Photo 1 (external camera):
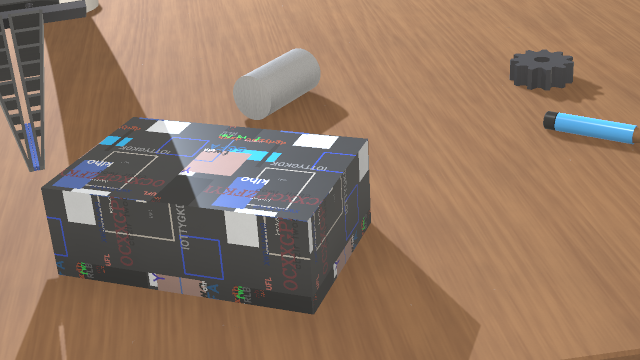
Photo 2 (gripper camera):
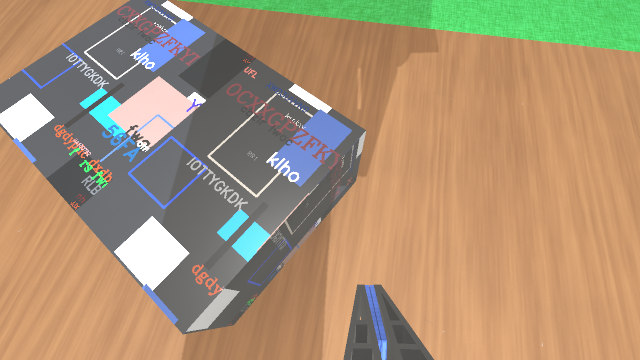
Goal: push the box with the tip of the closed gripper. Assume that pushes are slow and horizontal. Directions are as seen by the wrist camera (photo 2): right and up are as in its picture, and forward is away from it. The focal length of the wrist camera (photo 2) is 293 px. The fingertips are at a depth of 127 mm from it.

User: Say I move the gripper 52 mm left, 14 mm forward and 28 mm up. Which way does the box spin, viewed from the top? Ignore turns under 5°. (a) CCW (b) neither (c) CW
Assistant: b

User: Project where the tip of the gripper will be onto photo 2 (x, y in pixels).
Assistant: (255, 224)

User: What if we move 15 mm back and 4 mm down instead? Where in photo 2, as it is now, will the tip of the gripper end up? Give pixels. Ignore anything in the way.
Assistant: (375, 321)

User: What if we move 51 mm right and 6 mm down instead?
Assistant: (486, 309)

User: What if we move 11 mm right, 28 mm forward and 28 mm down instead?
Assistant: (381, 327)

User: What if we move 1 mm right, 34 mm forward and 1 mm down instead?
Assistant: (359, 273)

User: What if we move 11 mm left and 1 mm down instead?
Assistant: (342, 296)

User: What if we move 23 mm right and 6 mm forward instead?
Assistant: (416, 290)

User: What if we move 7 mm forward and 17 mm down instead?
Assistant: (366, 326)
